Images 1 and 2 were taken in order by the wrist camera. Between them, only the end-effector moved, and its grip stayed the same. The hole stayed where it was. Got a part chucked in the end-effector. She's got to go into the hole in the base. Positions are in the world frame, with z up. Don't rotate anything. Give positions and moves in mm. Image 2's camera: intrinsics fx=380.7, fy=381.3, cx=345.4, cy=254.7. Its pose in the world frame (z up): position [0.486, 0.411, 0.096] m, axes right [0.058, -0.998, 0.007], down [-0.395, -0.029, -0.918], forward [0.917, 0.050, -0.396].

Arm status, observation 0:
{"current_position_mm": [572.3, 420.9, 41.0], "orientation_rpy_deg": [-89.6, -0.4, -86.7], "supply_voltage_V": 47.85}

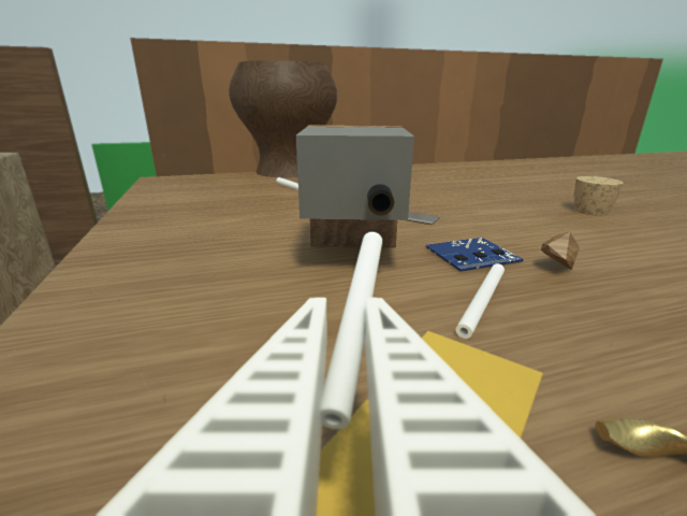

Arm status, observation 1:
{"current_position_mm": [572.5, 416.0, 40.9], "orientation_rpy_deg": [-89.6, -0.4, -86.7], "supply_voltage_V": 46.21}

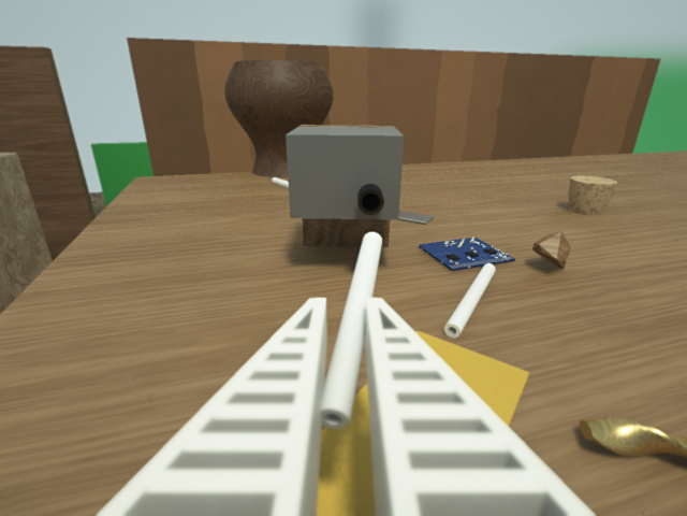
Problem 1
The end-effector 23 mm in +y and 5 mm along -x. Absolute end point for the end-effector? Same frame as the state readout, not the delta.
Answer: [567.5, 439.0, 40.9]

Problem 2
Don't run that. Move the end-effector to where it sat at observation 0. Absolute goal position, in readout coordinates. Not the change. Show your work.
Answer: Now at [572.5, 416.0, 40.9]
Move by [-0.2, 4.9, 0.1]
x: 572.5 - 0.2 = 572.3
y: 416.0 + 4.9 = 420.9
z: 40.9 + 0.1 = 41.0
Answer: [572.3, 420.9, 41.0]
